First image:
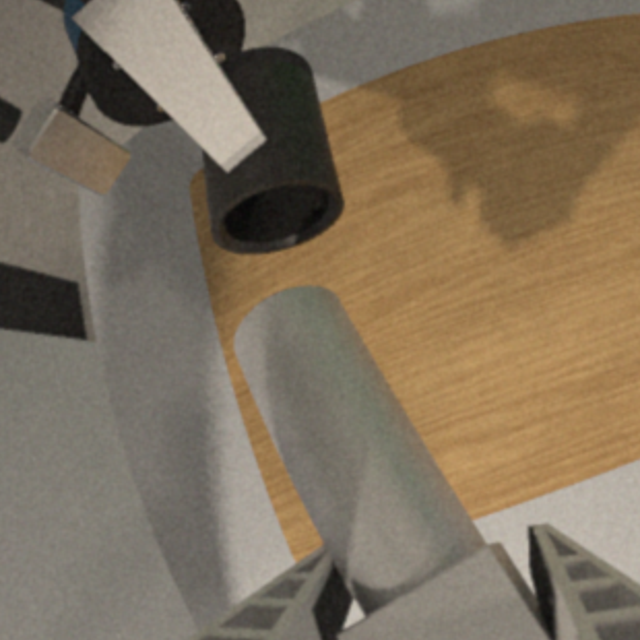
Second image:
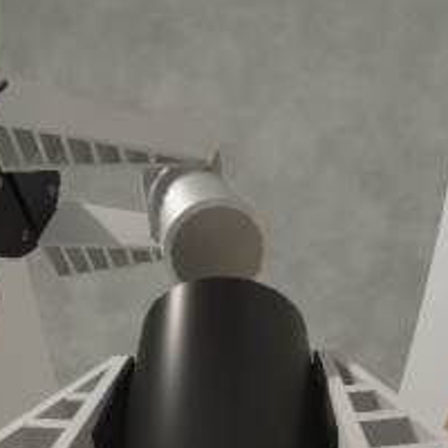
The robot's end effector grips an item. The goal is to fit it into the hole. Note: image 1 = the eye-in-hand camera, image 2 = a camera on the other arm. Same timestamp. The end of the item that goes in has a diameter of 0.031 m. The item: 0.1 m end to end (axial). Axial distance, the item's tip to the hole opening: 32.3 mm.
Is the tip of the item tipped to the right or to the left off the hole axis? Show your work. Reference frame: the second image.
Tip at [217, 252]
50 mm back along its center line: [193, 210]
If it were straight, that would be at [224, 173]
The difference has a component of 28.5 px to the left
At about 2.7 px/mm, that's 28.5 / 2.7 = 10.6 mm
Its rear end leans asin(10.6 / 50) = 12° that way, so its tip points to the right
=> right
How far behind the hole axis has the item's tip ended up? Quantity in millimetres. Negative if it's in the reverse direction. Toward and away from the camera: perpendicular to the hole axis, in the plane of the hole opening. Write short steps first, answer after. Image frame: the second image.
The second image: tip at [217, 252], hole at [224, 342]
The first image: tip at [286, 323], hole at [278, 220]
Let g be the gap along the axis, d the offset away from the second image's camera, and s the offset to the right in the second image
s ≈ -3.0 mm
In the second image it looks 25.1 mm out along the axis: 0.71 g - 0.7 d - 0.01 s = 25.1
In the first image it looks -4.0 mm across the axis (right is positive): 0.91 d + 0.42 s = -4.0
Solving: g = 32.3 mm, d = -3.0 mm
=> -3.0
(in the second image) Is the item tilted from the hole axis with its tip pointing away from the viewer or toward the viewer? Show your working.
Tip at [217, 252]
50 mm back along its center line: [193, 210]
If it were straight, that would be at [224, 173]
The difference has a component of 34.3 px away from the viewer
At about 2.37 px/mm, that's 34.3 / 2.37 = 14.5 mm
Its rear end leans asin(14.5 / 50) = 17° that way, so its tip points toward the viewer
=> toward
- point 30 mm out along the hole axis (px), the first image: [299, 313]
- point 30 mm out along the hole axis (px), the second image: [227, 266]
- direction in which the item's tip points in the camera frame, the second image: [0.29, 0.32, -0.90]
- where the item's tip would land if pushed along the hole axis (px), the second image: [212, 332]
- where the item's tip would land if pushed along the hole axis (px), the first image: [264, 222]
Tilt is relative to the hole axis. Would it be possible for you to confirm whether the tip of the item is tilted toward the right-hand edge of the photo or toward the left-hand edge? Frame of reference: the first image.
It is tilted toward the left-hand edge.
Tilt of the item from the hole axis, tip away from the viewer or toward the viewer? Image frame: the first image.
away
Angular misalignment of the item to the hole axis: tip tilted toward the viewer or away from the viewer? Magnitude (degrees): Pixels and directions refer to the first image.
away, 19°
